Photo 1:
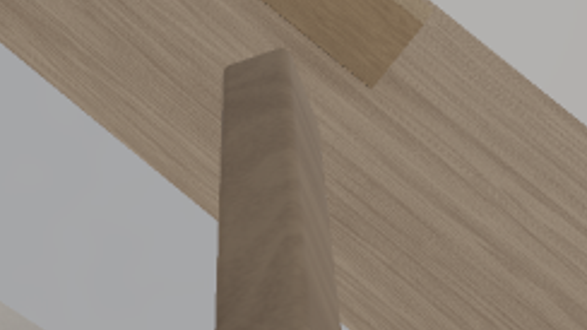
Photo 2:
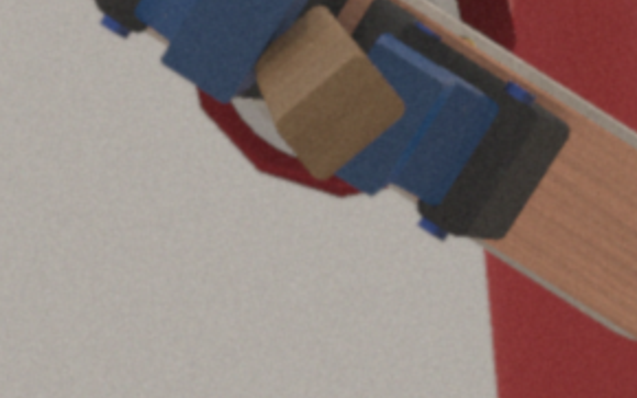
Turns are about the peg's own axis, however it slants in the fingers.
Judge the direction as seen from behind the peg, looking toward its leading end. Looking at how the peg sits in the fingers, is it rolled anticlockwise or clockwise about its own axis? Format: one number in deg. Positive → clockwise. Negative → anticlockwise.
-17.7
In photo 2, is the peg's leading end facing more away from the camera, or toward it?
toward
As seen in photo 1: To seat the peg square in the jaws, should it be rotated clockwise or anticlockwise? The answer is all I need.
clockwise
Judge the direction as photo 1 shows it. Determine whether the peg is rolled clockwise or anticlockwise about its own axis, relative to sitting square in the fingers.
anticlockwise
